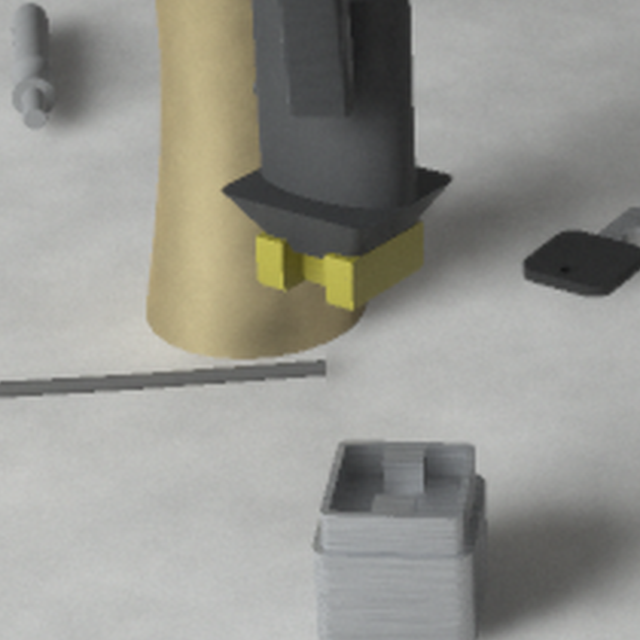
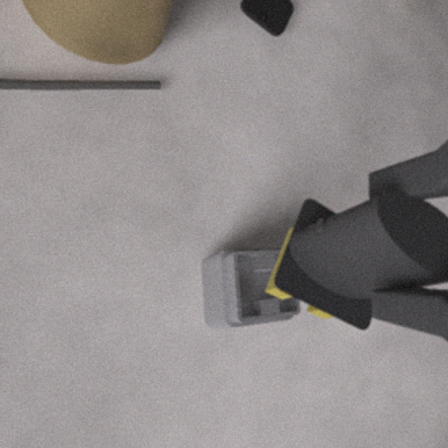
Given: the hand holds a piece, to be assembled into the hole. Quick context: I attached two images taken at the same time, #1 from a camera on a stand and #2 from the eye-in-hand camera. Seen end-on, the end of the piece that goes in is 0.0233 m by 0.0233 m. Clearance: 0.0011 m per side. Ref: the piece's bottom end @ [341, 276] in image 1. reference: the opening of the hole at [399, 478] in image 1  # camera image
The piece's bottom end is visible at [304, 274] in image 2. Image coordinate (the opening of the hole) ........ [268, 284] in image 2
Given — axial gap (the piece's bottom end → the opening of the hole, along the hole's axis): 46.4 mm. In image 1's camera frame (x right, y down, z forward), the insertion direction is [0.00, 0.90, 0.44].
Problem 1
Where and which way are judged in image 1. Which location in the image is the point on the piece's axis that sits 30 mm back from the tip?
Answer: [335, 135]

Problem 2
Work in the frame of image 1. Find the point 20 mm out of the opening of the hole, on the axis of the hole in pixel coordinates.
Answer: [395, 393]

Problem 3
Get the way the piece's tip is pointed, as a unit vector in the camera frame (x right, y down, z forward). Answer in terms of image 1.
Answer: [0.00, 0.92, 0.39]

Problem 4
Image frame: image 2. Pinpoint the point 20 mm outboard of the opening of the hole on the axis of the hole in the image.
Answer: [291, 279]

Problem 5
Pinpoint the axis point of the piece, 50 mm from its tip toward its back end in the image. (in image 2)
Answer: [400, 245]

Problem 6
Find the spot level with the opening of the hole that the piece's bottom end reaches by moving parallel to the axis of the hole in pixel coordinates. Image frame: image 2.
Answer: [246, 286]

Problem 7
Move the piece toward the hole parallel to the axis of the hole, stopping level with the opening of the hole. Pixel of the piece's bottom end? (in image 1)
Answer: [352, 477]

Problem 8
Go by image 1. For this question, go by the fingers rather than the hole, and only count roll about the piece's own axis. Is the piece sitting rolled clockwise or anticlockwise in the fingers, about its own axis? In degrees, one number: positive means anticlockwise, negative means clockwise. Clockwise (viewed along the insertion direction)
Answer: -29

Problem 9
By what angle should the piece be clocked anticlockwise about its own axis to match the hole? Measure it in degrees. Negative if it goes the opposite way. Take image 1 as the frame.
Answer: 29

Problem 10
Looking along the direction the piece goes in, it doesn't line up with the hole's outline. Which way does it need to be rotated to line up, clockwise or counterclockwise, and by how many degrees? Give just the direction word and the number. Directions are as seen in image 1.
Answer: counterclockwise 29

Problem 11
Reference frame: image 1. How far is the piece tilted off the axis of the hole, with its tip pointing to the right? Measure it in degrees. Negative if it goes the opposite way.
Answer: 0

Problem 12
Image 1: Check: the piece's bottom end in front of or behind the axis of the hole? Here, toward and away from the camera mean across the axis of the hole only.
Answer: Behind

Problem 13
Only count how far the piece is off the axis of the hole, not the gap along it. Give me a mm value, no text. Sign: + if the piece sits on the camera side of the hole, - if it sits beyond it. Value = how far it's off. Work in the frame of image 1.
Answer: -1.4

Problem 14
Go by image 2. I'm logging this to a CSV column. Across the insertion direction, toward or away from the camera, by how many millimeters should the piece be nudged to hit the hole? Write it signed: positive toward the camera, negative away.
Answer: -9.6
